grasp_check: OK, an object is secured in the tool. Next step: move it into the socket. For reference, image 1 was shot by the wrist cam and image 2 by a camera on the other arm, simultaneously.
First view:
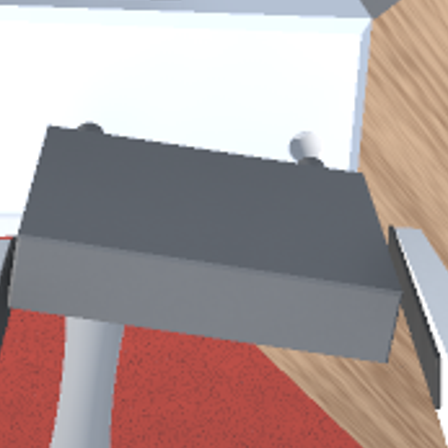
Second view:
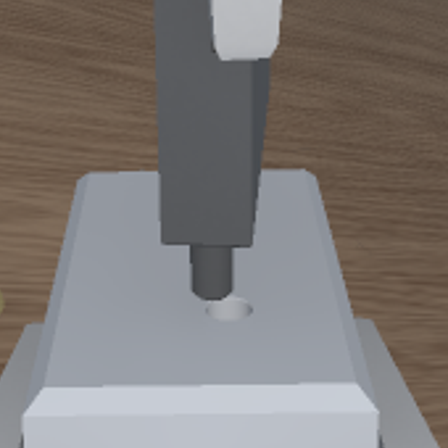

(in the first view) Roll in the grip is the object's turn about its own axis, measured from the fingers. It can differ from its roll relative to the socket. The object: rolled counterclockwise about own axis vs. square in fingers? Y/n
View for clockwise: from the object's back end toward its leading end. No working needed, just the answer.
no
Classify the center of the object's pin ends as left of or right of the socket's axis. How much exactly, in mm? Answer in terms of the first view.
right, 0.1 mm
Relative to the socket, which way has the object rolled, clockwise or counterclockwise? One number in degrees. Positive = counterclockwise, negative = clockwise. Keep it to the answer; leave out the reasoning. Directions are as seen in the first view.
-6
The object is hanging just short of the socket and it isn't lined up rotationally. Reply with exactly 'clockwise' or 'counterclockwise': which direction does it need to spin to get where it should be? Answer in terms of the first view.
counterclockwise
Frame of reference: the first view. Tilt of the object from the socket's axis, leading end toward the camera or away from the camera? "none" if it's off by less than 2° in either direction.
none
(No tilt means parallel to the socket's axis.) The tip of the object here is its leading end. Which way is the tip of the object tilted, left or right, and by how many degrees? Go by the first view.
Right, 3 degrees
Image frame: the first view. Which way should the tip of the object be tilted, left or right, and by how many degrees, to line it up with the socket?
Left, 3 degrees
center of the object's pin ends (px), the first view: (199, 152)
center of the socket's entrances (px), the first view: (197, 144)
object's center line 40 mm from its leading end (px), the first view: (204, 299)
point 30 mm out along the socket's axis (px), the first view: (214, 244)
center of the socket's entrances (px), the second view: (224, 242)
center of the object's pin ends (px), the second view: (224, 220)
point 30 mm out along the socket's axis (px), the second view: (222, 5)
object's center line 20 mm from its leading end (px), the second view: (222, 67)
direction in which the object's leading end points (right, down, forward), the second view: [0.02, 0.96, 0.29]
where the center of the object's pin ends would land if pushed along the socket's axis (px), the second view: (224, 241)
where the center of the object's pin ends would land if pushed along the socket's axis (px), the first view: (198, 144)
